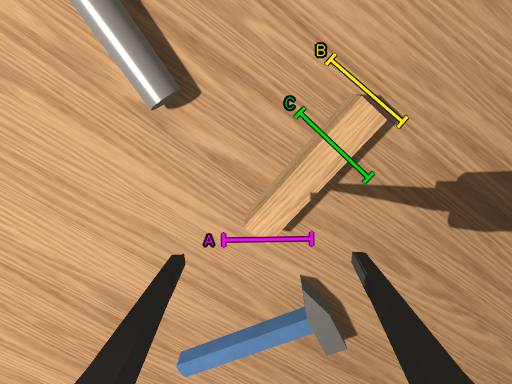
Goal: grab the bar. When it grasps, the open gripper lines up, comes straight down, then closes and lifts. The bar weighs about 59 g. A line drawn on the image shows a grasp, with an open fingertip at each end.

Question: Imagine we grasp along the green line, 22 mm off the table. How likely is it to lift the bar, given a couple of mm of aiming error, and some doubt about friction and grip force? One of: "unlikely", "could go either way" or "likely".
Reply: likely
